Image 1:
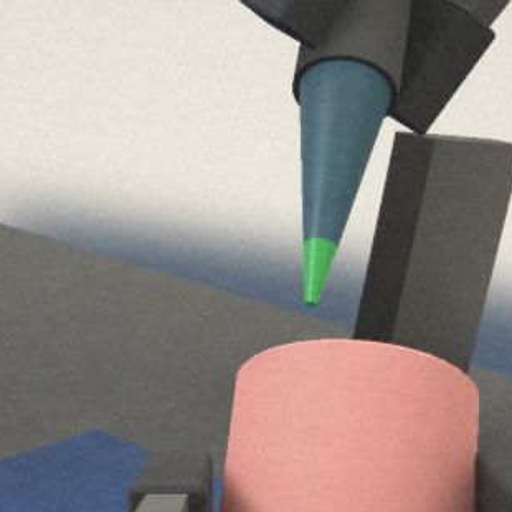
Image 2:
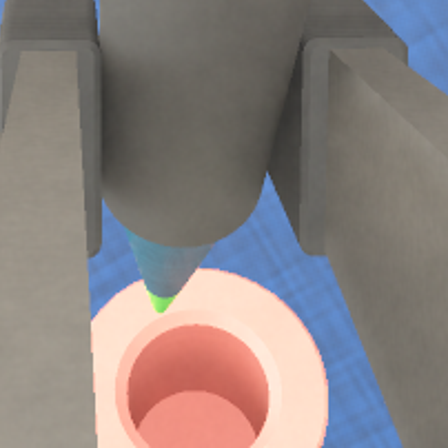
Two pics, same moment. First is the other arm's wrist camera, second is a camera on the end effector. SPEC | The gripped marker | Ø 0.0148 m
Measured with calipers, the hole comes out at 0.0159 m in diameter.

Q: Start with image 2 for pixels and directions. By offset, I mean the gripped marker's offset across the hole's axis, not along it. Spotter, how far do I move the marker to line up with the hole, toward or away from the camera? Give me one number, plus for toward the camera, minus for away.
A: +5.2 mm
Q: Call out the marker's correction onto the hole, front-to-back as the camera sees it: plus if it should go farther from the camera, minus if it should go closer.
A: -5.2 mm
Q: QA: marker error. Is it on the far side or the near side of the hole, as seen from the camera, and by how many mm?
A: Far side, 5.2 mm
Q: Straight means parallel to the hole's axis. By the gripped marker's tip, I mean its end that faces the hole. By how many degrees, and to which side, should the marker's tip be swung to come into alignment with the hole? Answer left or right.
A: 4 degrees, right
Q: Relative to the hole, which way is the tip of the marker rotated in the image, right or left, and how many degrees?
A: Left, 4 degrees
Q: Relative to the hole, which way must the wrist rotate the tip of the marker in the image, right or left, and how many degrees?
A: Right, 4 degrees
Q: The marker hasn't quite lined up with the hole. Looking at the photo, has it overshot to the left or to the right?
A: It has overshot to the left.
